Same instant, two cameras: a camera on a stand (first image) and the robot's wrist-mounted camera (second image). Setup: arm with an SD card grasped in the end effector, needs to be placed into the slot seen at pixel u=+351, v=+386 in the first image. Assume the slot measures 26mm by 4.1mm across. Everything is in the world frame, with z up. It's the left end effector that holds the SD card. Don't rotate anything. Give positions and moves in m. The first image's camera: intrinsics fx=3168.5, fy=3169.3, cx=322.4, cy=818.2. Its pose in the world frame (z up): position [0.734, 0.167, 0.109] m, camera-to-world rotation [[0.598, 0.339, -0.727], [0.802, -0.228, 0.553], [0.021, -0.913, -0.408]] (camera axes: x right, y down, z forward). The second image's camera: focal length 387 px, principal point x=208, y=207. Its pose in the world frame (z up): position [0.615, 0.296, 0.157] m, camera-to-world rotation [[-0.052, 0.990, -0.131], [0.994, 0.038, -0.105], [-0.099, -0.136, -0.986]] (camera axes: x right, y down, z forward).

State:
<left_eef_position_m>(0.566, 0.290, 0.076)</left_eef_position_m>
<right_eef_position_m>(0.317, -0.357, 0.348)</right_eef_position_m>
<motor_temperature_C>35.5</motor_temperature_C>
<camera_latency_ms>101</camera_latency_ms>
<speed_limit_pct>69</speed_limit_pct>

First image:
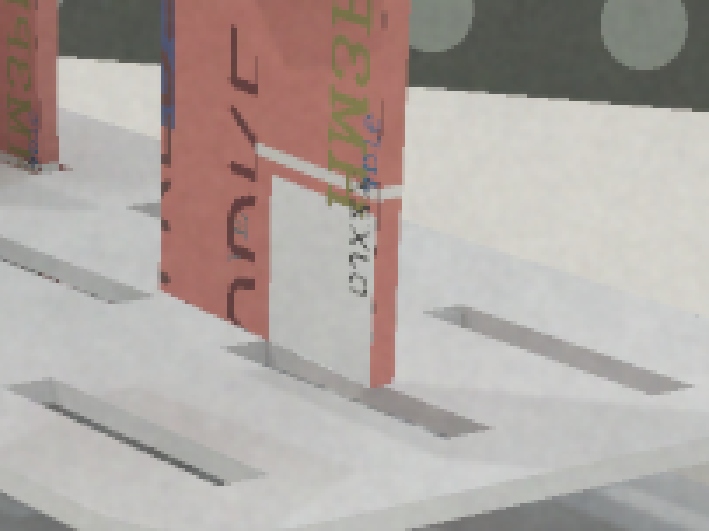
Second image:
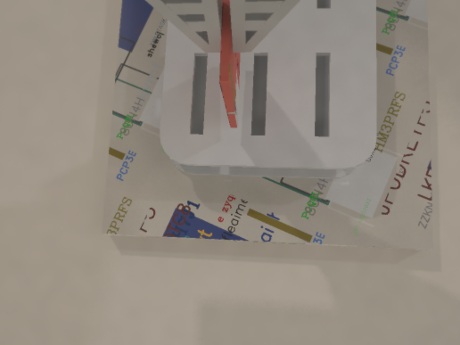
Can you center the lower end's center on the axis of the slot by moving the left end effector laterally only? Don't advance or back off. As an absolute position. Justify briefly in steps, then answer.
Now at (0.566, 0.290, 0.076)
Move by (0.000, 0.007, 0.000)
x: 0.566 + 0.000 = 0.566
y: 0.290 + 0.007 = 0.297
z: 0.076 + 0.000 = 0.076
Answer: (0.566, 0.297, 0.076)

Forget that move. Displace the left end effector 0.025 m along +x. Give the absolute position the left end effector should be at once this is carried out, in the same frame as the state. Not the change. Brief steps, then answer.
Now at (0.566, 0.290, 0.076)
Move by (0.025, 0.000, 0.000)
x: 0.566 + 0.025 = 0.591
y: 0.290 + 0.000 = 0.290
z: 0.076 + 0.000 = 0.076
Answer: (0.591, 0.290, 0.076)
